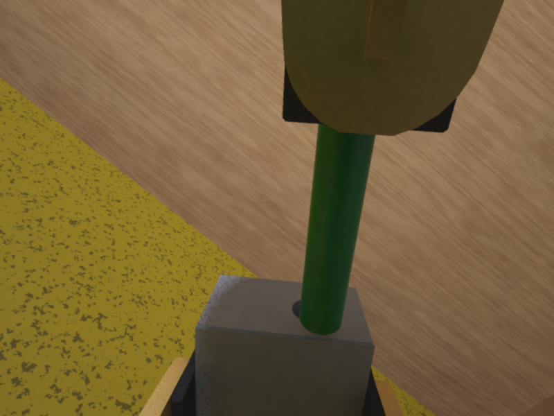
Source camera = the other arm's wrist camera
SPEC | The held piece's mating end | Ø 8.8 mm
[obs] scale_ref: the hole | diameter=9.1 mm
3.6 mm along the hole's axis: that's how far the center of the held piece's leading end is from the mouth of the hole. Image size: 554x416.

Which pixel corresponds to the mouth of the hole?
(311,310)
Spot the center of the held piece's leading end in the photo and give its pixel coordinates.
(320,318)
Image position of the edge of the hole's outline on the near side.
(309,322)
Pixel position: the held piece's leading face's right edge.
(341,321)
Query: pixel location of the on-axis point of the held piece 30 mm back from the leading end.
(339,183)
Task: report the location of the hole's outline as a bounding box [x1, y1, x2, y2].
[291, 298, 330, 322]
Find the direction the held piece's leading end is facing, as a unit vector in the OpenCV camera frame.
[-0.04, 0.89, 0.45]
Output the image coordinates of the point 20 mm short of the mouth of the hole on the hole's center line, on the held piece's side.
(320,229)
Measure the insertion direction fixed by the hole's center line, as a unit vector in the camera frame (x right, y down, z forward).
[-0.07, 0.95, 0.30]
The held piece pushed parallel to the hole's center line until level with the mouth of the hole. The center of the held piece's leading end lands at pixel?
(318,332)
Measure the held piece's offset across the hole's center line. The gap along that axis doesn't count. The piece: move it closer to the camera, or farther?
Farther
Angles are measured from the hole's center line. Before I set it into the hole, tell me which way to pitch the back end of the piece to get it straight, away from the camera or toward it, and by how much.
Away from the camera by 10°
